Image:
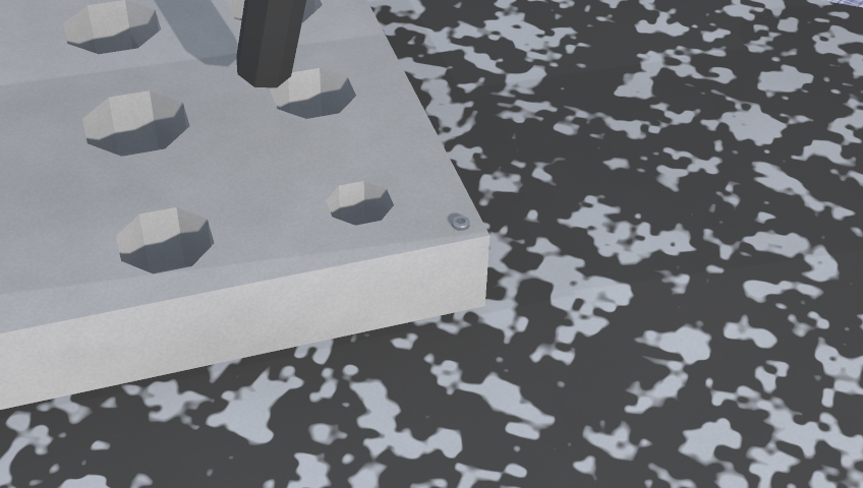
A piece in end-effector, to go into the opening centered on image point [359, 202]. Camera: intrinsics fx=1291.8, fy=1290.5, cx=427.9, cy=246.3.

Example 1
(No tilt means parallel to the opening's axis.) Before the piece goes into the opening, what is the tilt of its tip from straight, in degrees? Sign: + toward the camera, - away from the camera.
-15°
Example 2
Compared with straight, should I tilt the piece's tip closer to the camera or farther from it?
Closer to the camera.
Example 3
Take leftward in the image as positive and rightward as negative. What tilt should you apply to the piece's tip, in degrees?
-10°
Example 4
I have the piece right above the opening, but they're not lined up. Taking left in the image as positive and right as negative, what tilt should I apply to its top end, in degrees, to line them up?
10°
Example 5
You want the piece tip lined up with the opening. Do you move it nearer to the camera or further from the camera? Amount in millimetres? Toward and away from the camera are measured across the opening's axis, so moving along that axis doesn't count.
Nearer, 34 mm
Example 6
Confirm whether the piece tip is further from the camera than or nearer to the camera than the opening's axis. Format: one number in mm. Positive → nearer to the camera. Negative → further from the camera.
-34
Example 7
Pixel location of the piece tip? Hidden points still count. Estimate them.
(263, 68)
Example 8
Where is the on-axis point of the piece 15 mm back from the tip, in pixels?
(270, 28)
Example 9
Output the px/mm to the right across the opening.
4.1
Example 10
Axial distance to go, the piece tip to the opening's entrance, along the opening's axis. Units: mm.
17 mm
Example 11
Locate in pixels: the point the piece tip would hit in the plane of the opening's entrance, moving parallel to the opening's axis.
(267, 123)
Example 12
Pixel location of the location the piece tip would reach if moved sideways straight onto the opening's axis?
(358, 146)
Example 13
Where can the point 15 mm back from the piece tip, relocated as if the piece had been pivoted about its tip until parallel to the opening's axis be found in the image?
(259, 18)
